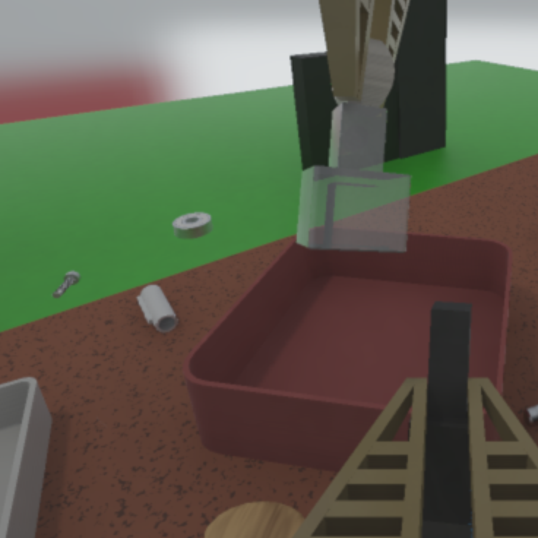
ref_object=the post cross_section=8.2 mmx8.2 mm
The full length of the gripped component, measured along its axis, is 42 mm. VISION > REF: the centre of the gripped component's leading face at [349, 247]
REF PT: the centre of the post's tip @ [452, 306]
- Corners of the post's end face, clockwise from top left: [435, 301], [472, 303], [470, 311], [430, 308]
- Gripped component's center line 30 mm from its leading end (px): [360, 101]
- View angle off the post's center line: 78 deg
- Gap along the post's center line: 12.2 mm
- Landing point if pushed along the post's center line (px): [346, 308]
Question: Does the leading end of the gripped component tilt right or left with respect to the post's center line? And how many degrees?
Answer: Left, 1 deg
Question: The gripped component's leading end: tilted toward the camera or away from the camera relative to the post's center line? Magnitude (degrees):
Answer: Toward, 3 deg
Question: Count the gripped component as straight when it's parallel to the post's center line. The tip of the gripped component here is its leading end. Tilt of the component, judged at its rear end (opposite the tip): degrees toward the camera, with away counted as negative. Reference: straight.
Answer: -3°
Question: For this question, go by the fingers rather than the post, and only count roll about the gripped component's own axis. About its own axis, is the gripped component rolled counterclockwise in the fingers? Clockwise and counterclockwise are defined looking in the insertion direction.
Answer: Yes
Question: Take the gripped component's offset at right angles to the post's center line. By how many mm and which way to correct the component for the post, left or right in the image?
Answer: 22.0 mm right
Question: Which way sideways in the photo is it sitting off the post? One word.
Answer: left
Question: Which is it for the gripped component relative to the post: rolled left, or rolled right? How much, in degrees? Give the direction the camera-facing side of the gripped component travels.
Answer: Right, 29 deg
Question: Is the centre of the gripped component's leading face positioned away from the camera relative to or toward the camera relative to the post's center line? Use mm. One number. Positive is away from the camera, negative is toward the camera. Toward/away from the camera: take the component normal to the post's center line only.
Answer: -4.9
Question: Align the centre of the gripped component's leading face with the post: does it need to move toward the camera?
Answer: No
